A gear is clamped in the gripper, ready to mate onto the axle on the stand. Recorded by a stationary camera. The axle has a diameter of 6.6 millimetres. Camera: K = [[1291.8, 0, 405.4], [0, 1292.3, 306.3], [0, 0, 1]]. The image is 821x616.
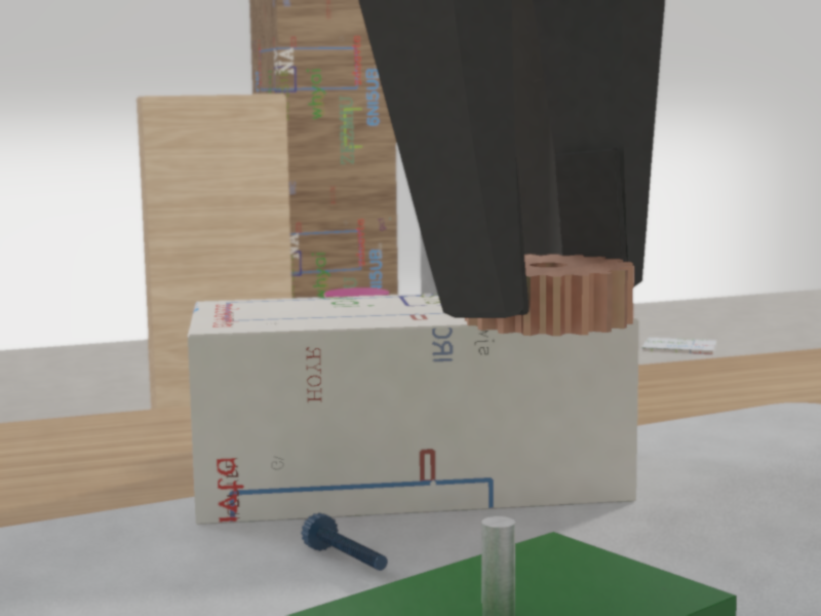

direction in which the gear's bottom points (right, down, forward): [0.01, 0.99, 0.16]
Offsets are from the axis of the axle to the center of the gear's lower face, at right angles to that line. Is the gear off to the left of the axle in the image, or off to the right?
It's off to the right.
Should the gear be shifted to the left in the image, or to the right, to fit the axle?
It should be shifted to the left.
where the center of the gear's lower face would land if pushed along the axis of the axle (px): [547, 517]
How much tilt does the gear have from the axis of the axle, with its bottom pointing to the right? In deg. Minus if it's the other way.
0
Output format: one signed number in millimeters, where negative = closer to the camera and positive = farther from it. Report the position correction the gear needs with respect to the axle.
-3.1
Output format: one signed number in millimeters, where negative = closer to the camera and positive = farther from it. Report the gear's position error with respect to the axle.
3.1
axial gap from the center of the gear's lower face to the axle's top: 39.5 mm
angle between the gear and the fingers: 6°
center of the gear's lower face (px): [548, 320]
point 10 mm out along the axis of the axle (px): [498, 472]
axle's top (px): [498, 521]
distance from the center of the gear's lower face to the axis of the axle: 10.2 mm
